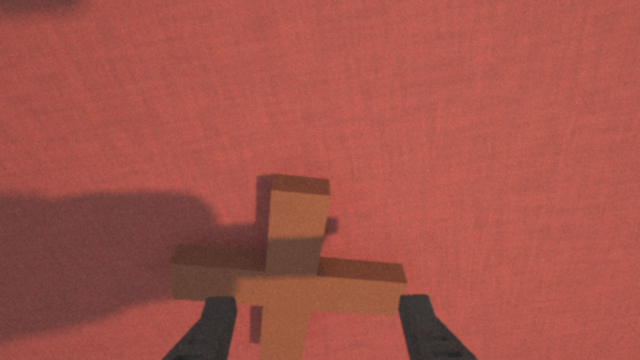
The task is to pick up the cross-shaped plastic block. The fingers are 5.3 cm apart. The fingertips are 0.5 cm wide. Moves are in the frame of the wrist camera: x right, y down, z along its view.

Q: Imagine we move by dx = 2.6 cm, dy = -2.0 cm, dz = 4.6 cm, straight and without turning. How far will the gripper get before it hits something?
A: About 4.1 cm

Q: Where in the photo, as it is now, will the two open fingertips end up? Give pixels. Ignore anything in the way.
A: (316, 224) and (433, 223)

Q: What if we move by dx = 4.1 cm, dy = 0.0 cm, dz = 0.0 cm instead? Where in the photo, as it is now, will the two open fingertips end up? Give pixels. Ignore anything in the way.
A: (361, 304) and (523, 302)

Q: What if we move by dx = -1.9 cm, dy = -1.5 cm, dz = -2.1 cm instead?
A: (148, 274) and (344, 272)

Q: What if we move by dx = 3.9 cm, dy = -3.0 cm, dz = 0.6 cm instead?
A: (353, 212) and (506, 210)

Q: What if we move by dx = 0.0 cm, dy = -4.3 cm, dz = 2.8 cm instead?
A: (252, 173) and (383, 172)
